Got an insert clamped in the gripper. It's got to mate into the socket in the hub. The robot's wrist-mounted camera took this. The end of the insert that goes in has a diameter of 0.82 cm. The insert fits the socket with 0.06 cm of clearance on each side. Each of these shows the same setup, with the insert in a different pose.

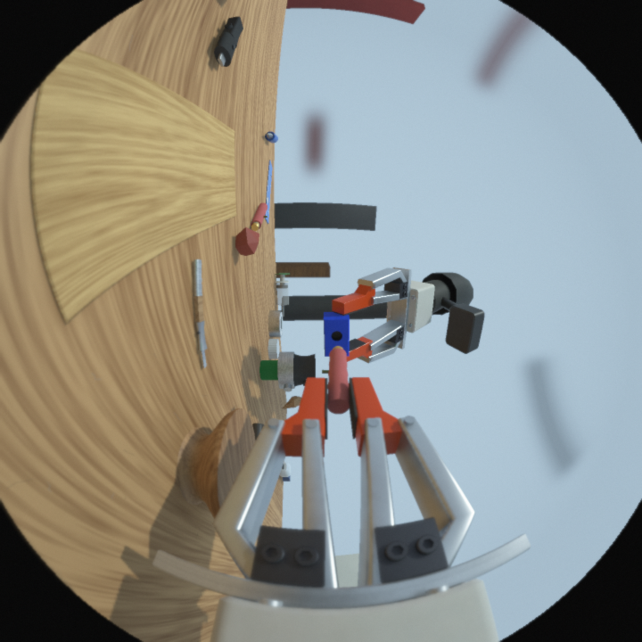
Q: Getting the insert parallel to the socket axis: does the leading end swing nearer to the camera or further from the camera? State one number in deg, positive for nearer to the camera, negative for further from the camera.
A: -2.3

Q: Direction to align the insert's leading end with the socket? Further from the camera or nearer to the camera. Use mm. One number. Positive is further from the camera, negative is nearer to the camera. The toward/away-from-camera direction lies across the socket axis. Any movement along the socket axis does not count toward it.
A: 1.7

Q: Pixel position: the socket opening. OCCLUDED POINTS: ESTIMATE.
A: (336, 336)

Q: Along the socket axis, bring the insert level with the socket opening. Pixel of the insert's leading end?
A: (336, 334)

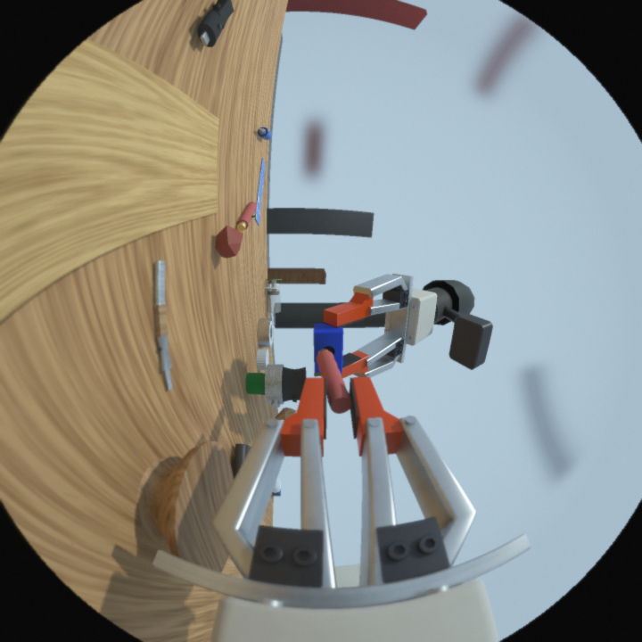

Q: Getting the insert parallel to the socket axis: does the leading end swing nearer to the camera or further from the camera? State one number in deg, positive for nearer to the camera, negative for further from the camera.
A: -1.1

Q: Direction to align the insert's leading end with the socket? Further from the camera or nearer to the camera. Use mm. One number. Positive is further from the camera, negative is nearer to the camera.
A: -0.5

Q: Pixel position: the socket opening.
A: (328, 351)

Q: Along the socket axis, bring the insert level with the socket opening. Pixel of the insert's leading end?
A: (323, 352)

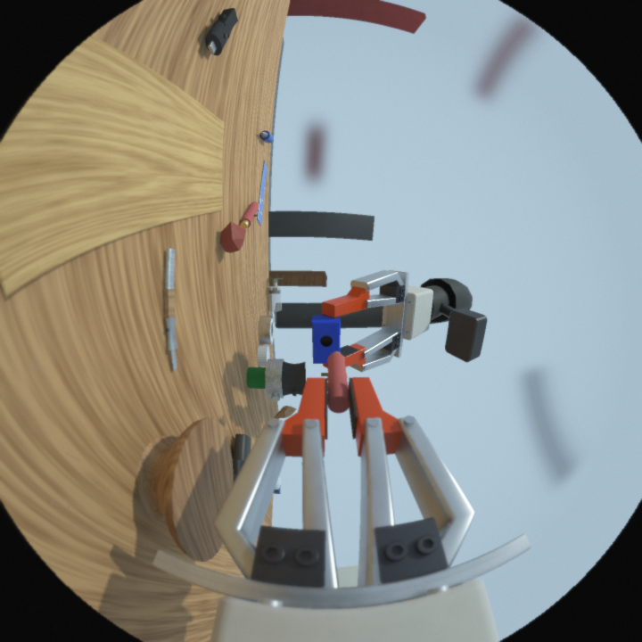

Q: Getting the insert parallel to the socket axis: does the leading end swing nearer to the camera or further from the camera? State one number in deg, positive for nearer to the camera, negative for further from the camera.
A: 1.1

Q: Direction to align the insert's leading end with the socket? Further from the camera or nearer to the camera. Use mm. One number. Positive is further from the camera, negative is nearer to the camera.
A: -7.2

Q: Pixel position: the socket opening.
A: (326, 341)

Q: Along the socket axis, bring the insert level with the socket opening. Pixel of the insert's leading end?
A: (335, 349)

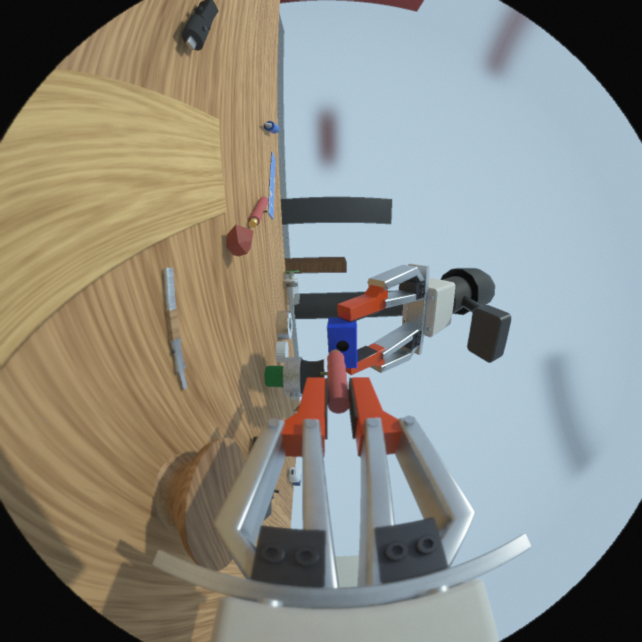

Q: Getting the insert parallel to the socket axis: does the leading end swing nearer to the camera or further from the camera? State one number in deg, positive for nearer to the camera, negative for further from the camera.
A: 3.3

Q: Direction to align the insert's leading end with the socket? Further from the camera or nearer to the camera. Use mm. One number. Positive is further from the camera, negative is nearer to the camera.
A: -5.1

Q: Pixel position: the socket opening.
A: (342, 346)

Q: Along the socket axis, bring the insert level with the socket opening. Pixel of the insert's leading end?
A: (335, 351)

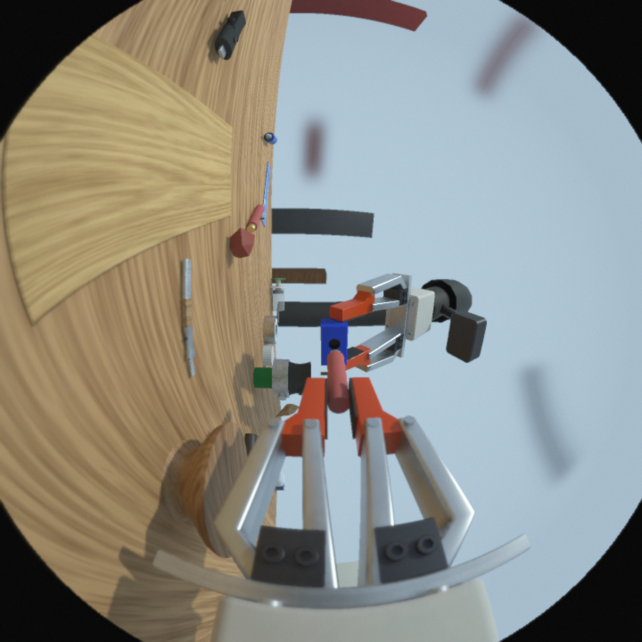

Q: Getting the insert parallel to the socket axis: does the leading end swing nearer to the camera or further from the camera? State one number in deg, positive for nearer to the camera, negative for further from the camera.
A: 0.0

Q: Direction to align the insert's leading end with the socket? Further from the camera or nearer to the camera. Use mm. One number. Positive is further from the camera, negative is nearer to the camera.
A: 0.0

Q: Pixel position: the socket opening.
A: (334, 344)

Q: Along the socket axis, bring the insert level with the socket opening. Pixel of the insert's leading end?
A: (334, 344)
